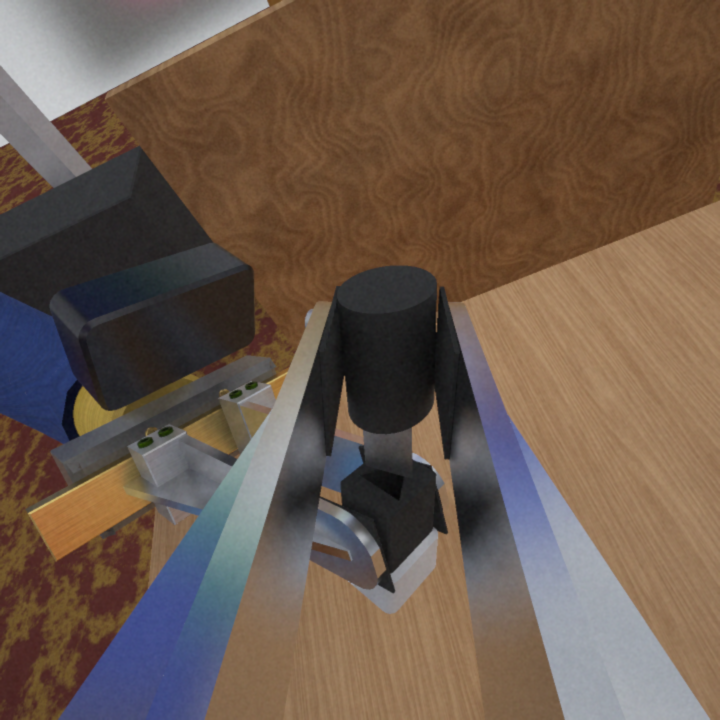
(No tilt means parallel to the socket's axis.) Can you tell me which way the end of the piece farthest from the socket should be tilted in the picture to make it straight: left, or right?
Right
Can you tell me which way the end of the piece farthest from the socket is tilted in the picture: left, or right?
Left
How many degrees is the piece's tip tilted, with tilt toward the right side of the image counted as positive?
2°
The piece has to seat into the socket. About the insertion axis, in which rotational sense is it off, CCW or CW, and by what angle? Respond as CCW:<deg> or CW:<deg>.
CCW:18
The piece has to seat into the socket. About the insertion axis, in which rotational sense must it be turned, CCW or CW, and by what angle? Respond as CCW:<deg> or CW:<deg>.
CW:18
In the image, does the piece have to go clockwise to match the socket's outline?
Yes.
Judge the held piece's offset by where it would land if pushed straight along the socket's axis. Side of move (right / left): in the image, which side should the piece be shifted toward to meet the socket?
Left
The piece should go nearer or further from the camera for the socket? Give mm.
Nearer, 2.4 mm.
